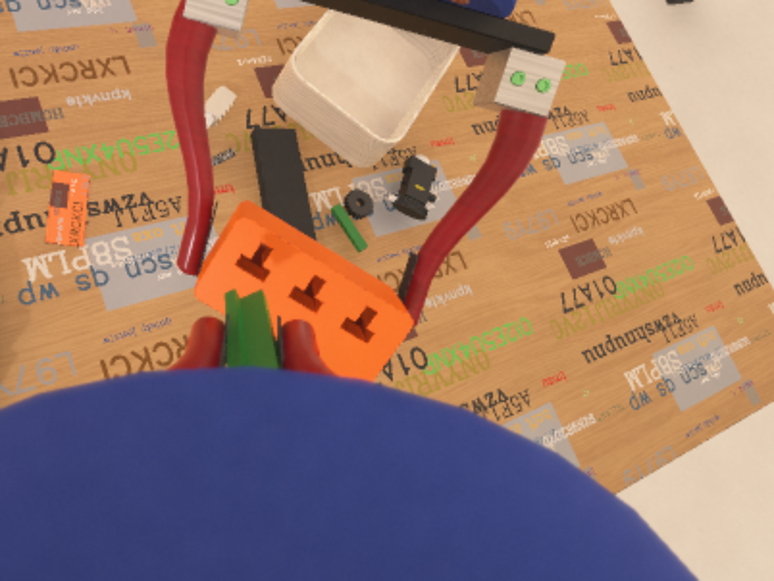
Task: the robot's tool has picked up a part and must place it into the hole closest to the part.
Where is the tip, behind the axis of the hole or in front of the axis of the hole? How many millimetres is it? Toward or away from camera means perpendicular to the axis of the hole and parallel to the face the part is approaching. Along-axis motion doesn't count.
3.9 mm behind
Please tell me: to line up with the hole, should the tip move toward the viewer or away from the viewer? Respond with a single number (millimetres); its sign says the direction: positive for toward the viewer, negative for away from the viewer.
+3.9
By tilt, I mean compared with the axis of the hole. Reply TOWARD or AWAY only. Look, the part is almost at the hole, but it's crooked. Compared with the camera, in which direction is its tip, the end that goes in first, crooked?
TOWARD
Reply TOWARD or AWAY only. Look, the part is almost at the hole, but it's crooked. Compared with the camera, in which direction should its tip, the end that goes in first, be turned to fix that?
AWAY
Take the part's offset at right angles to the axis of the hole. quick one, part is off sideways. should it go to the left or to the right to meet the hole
to the right
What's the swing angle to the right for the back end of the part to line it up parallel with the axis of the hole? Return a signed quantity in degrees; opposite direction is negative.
-4
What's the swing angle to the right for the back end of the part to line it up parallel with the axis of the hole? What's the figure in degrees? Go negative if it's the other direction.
-4
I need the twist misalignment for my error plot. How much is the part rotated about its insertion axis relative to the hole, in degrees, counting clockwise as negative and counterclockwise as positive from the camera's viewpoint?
-34°
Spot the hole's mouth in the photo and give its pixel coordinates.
(258, 260)
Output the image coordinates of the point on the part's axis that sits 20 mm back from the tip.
(252, 331)
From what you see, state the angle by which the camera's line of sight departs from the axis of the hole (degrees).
15
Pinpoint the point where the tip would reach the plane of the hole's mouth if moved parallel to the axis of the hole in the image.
(249, 272)
